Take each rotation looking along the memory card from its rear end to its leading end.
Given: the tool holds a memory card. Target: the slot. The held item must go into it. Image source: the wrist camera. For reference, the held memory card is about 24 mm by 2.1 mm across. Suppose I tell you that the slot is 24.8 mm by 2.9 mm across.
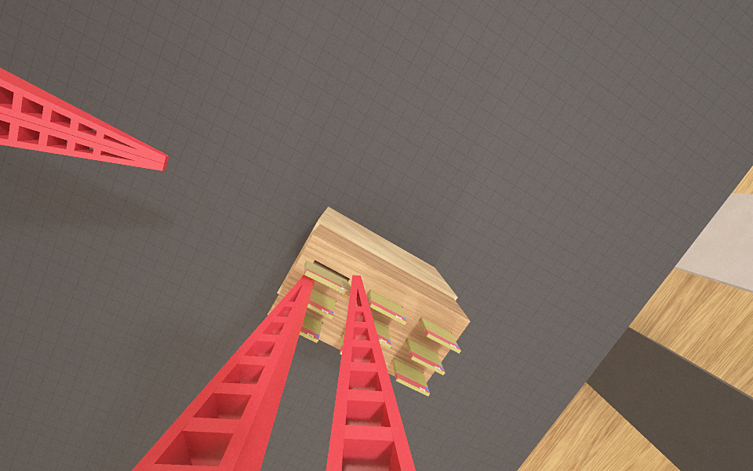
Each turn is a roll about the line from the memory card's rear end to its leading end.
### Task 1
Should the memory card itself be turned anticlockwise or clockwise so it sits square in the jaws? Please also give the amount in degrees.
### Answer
25° anticlockwise
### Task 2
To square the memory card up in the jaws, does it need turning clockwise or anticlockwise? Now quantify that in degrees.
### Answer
25° anticlockwise
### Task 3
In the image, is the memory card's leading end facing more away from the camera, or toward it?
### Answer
away
